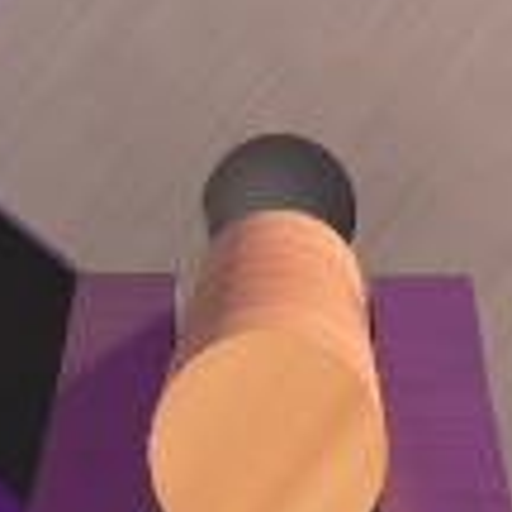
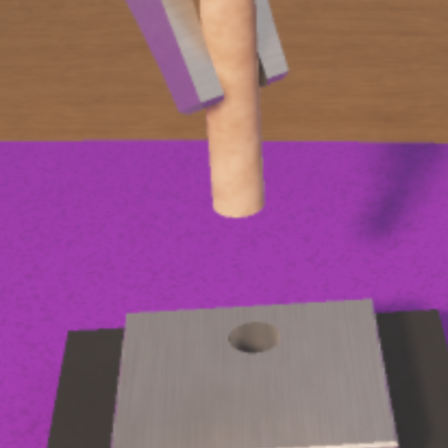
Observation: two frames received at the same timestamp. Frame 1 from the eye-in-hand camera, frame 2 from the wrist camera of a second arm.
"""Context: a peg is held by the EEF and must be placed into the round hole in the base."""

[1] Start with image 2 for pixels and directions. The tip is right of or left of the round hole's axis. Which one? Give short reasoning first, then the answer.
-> Tip at (239, 204), round hole at (254, 337)
Gap along the axis ≈ 35.0 mm
Pushed straight in, it lands at (248, 333)
Its miss has a component of 5.6 px left
Scale that way ≈ 4.23 px/mm
Offset = 5.6 / 4.23 = 1.3 mm
Final answer: left
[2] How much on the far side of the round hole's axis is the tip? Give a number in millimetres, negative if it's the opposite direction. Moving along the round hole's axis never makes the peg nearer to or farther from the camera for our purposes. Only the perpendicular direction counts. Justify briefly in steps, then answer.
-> Tip at (239, 204), round hole at (254, 337)
Gap along the axis ≈ 35.0 mm
Pushed straight in, it lands at (248, 333)
Its miss has a component of 4.4 px away from the camera
Scale that way ≈ 2.48 px/mm
Offset = 4.4 / 2.48 = 1.8 mm
Final answer: 1.8
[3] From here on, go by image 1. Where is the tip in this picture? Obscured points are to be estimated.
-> (278, 295)
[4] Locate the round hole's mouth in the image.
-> (278, 212)
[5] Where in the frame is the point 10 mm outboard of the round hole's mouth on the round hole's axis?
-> (278, 224)
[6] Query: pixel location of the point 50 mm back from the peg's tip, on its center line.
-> (270, 415)
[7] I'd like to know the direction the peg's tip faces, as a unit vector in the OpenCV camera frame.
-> [-0.02, 0.07, 1.00]
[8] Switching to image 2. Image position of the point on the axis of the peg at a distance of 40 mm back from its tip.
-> (229, 34)
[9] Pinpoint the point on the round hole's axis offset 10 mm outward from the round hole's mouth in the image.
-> (251, 302)
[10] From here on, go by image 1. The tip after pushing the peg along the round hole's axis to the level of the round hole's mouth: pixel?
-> (278, 240)
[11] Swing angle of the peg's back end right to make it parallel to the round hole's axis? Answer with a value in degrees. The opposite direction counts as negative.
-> 0
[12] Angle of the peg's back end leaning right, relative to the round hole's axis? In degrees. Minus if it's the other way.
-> 0
